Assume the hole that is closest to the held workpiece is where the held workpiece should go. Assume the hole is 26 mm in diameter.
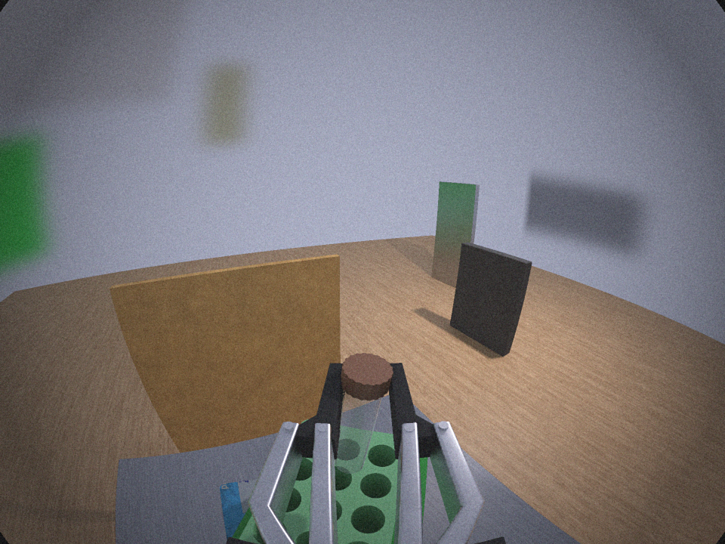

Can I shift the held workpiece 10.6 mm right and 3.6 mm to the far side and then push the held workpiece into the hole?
Not yet. That move goes the wrong way. Swing the held workpiece's back end 6° left, pivoting on its bottom. Shift the held workpiece 10.6 mm left and 3.6 mm to the far side. Then guide it straight in.
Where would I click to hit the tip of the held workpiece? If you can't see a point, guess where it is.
[349, 462]
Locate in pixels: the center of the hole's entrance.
[336, 478]
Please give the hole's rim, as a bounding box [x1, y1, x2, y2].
[321, 466, 351, 490]
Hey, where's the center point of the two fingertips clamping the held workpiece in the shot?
[366, 374]
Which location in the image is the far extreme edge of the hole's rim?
[336, 466]
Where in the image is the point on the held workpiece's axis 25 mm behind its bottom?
[352, 444]
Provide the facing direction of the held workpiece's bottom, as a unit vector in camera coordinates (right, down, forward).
[-0.13, 0.94, 0.33]
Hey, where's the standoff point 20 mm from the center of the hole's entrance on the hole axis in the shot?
[335, 466]
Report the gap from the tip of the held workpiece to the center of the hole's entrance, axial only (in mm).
32.2
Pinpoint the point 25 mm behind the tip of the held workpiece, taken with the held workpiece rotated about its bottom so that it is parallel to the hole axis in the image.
[349, 444]
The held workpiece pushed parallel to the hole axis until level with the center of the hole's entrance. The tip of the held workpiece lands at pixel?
[349, 481]
